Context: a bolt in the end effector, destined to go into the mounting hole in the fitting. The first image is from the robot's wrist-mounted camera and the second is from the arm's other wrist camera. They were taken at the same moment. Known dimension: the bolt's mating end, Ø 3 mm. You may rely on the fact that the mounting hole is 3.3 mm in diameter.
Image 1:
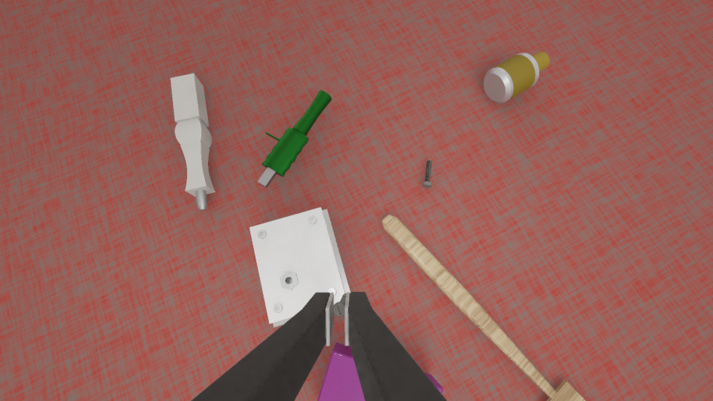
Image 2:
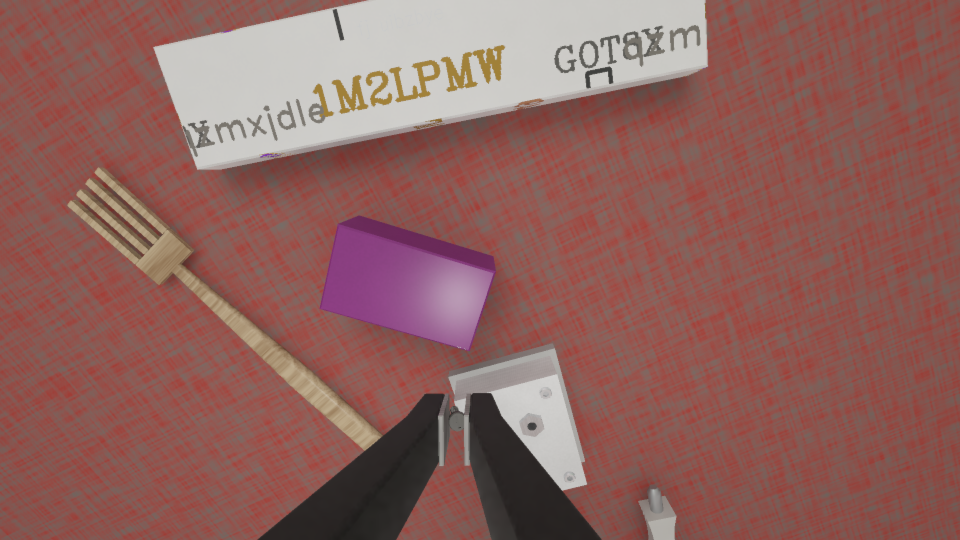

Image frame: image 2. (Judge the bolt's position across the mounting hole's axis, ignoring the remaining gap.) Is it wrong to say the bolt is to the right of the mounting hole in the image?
Yes
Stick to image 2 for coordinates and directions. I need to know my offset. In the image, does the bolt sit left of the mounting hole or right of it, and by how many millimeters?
Left of it, 26.4 mm
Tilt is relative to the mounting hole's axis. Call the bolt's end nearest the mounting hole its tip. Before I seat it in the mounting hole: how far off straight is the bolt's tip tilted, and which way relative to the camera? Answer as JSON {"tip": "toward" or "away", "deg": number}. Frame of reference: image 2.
{"tip": "away", "deg": 20}
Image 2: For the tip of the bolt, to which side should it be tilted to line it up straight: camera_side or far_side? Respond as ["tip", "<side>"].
["tip", "camera_side"]
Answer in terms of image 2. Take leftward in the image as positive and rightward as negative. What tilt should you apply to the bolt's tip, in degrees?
-8°
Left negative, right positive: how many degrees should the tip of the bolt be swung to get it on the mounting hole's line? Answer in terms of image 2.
8°
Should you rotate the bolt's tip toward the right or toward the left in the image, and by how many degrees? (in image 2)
Toward the right, 8°
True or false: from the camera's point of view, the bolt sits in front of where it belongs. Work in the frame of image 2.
True
